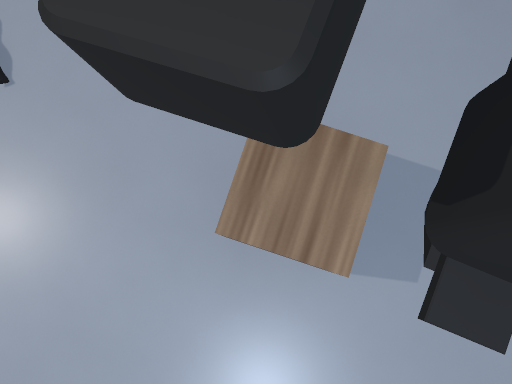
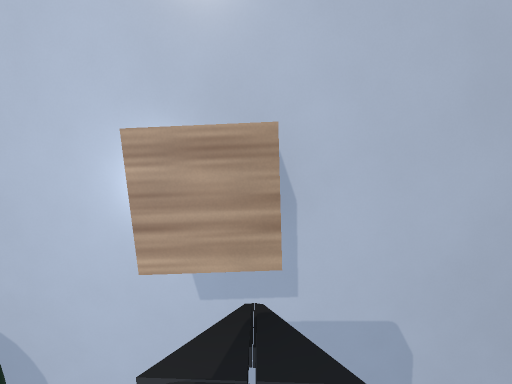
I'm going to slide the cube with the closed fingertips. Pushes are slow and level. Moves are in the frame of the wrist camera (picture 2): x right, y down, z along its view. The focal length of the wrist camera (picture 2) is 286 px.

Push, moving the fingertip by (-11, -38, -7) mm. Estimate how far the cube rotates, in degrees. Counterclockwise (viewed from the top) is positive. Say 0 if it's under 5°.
0

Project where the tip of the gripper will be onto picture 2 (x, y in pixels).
(228, 227)

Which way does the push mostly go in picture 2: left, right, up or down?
up

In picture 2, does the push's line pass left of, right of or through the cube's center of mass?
Through it
